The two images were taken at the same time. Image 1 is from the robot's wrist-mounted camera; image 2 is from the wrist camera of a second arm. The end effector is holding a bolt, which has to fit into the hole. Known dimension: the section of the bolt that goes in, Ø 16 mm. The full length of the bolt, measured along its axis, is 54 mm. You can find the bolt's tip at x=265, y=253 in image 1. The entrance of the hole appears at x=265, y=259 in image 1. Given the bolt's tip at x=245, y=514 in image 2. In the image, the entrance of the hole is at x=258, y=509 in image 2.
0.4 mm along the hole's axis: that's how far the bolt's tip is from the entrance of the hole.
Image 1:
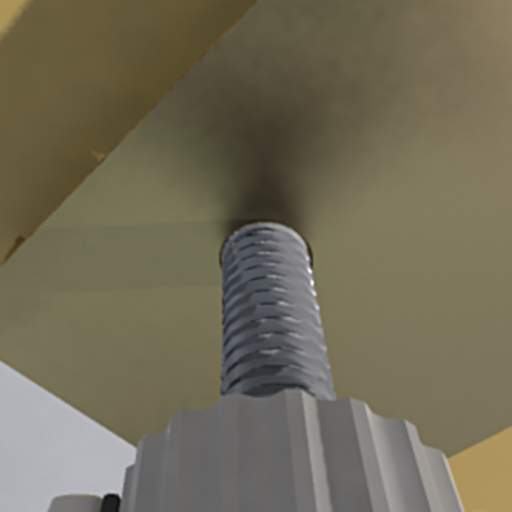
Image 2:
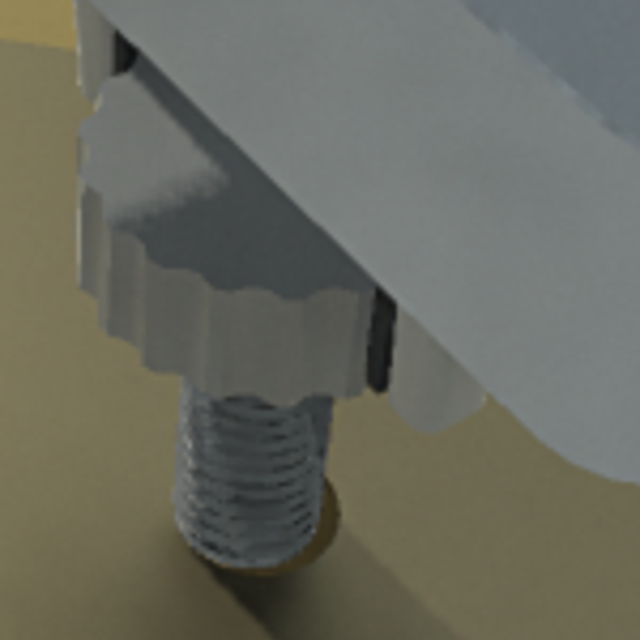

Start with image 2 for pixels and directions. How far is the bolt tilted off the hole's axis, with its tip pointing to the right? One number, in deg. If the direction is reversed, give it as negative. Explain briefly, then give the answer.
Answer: Tip at x=245, y=514
30 mm back along its center line: x=263, y=324
If it were straight, that would be at x=262, y=333
The difference has a component of 0.0 px to the right
At about 10.09 px/mm, that's 0.0 / 10.09 = 0.0 mm
Its tail end leans asin(0.0 / 30) = 0° that way
=> 0
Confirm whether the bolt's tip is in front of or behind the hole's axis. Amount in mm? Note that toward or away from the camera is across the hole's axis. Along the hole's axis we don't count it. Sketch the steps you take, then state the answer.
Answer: Image 2: tip at x=245, y=514, hole at x=258, y=509
Image 1: tip at x=265, y=253, hole at x=265, y=259
Let g be the gap along the axis, d the offset away from image 2's camera, and s the offset to the right in image 2
s ≈ -1.3 mm
In image 2 it looks -0.7 mm out along the axis: 0.61 g + 0.8 d = -0.7
In image 1 it looks -0.1 mm across the axis (right is positive): 0.75 d - 0.66 s = -0.1
Solving: g = 0.5 mm, d = -1.3 mm
=> 1.3 mm in front
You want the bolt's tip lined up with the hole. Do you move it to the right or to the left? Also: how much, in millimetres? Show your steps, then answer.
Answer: Tip at x=245, y=514, hole at x=258, y=509
Gap along the axis ≈ 0.4 mm
Pushed straight in, it lands at x=245, y=516
Its miss has a component of 12.4 px to the left
Scale that way ≈ 9.4 px/mm
Offset = 12.4 / 9.4 = 1.3 mm
=> 1.3 mm right
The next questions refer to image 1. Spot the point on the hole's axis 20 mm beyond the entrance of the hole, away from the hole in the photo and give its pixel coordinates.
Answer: x=269, y=354
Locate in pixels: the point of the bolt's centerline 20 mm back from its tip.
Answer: x=273, y=350
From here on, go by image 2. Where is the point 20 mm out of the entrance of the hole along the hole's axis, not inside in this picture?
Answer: x=270, y=391
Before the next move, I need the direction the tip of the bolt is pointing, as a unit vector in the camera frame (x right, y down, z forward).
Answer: [0.04, 0.72, 0.70]
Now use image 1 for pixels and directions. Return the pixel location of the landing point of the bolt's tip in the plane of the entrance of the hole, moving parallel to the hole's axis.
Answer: x=265, y=252
